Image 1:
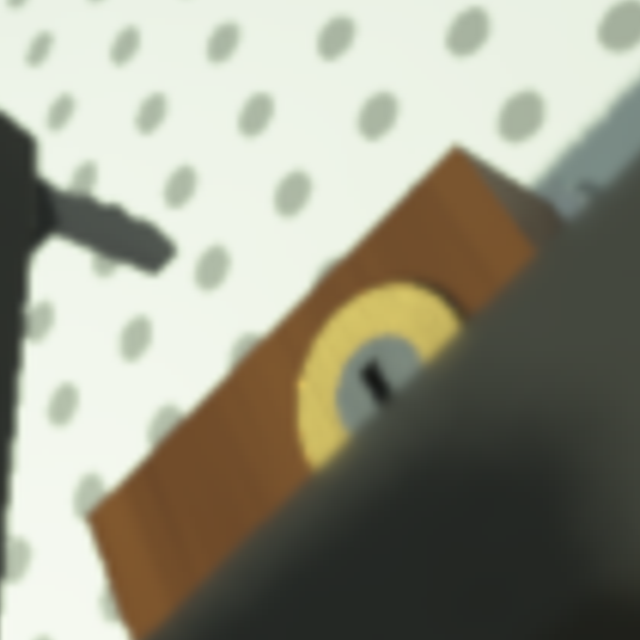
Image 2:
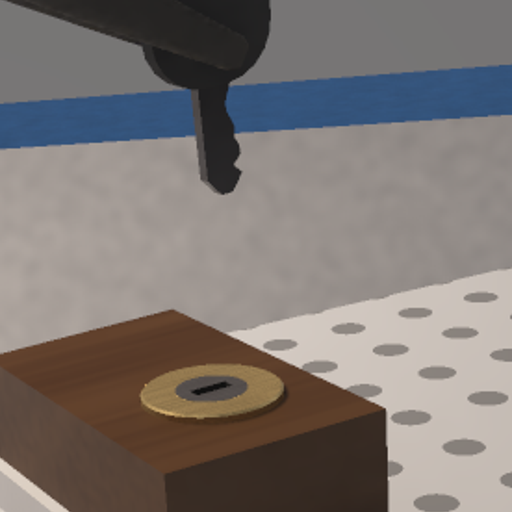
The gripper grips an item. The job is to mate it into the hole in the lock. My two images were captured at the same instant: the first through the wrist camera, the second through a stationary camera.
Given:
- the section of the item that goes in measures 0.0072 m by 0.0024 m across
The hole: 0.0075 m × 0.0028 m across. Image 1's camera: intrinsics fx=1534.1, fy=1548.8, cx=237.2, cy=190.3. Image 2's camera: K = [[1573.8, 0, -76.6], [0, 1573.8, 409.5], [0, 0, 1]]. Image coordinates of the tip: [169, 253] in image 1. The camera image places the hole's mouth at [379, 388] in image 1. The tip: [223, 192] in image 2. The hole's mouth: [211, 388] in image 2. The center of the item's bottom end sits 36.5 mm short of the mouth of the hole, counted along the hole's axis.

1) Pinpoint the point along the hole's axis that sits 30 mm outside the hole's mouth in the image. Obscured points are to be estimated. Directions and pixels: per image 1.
[206, 314]
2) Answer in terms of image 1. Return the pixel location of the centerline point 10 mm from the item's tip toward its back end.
[100, 224]
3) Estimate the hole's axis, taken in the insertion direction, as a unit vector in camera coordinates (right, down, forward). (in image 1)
[0.67, 0.34, 0.66]
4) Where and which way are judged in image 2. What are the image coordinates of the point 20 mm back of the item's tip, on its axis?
[211, 78]
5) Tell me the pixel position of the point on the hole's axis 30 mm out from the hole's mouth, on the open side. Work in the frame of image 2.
[200, 229]
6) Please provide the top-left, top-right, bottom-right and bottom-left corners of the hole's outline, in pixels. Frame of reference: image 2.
[189, 391], [225, 381], [233, 385], [197, 395]
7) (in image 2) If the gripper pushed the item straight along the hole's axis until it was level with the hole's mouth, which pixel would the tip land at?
[236, 388]
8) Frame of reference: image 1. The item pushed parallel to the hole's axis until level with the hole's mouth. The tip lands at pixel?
[383, 350]
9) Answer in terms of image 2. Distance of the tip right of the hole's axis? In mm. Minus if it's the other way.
4
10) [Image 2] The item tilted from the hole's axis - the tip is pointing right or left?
Right
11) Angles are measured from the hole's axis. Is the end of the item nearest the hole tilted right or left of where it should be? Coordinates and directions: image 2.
right
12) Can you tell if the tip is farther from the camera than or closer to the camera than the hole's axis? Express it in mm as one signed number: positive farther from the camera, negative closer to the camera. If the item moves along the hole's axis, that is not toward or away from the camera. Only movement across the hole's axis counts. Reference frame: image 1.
2
